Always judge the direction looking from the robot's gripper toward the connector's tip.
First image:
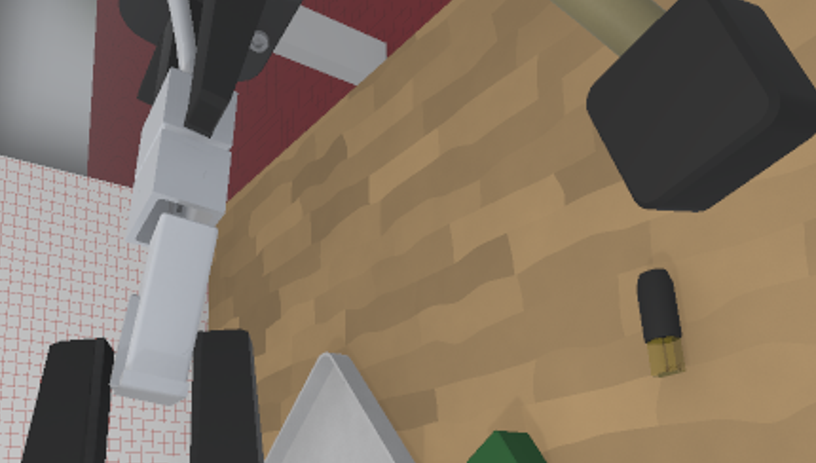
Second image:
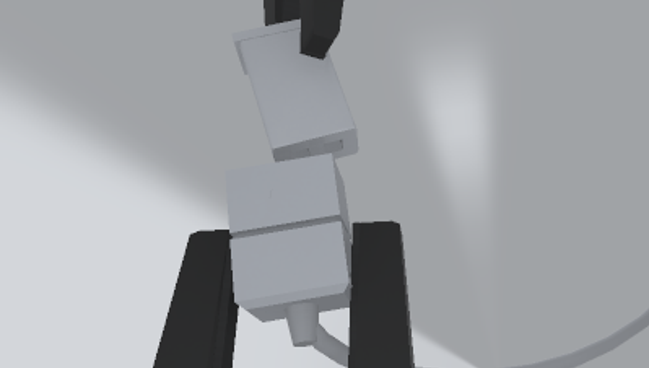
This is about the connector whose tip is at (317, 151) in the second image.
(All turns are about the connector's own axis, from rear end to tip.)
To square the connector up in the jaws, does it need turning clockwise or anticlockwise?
anticlockwise
